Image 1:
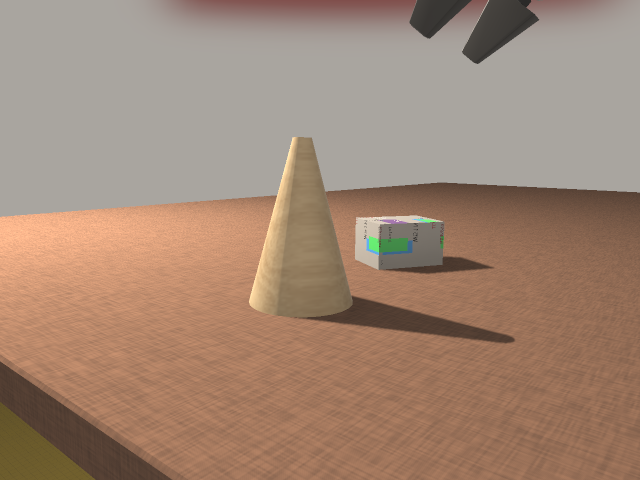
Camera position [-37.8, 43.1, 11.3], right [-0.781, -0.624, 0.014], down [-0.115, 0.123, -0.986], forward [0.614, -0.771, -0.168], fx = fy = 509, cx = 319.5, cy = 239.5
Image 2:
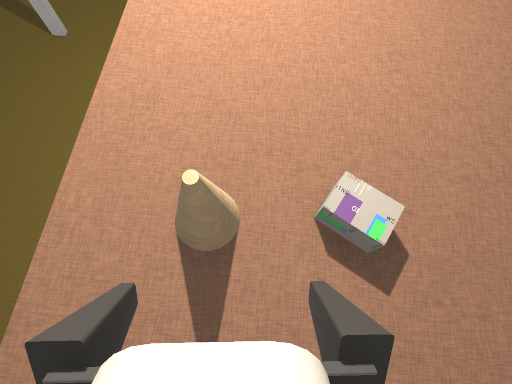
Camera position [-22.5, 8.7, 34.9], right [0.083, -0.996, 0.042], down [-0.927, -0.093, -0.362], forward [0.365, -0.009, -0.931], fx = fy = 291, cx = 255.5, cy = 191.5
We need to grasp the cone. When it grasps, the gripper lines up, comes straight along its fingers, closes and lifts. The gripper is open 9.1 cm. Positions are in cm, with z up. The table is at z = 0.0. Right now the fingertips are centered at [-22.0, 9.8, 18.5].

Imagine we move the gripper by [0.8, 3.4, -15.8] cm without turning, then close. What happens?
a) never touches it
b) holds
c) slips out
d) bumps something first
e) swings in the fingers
a

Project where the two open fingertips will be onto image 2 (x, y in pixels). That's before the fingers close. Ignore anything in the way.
[157, 288] and [245, 287]

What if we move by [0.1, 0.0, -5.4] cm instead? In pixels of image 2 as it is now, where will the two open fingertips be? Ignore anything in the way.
[163, 295] and [292, 293]

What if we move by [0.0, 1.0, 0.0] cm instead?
[117, 292] and [290, 289]

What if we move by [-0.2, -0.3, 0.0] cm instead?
[141, 299] and [314, 296]

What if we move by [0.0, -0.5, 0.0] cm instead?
[147, 294] and [319, 292]
